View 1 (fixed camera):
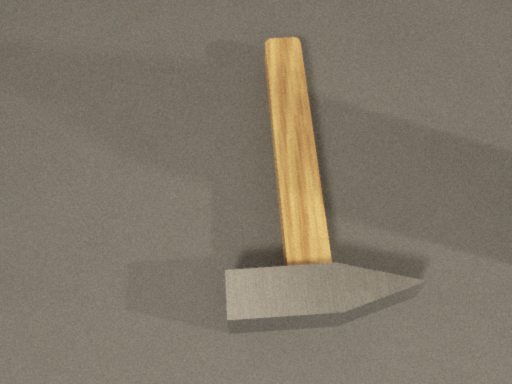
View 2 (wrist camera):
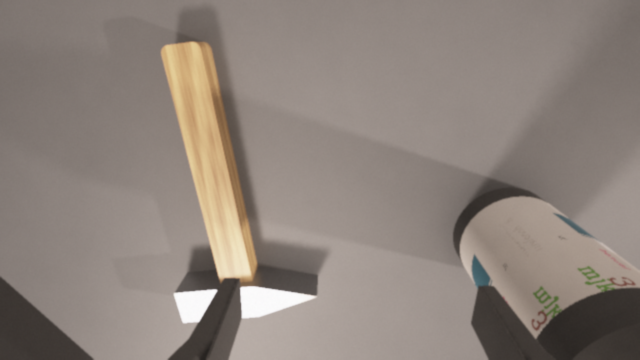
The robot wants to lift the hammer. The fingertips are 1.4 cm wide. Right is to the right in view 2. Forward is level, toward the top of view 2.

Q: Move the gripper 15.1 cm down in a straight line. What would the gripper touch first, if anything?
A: The table
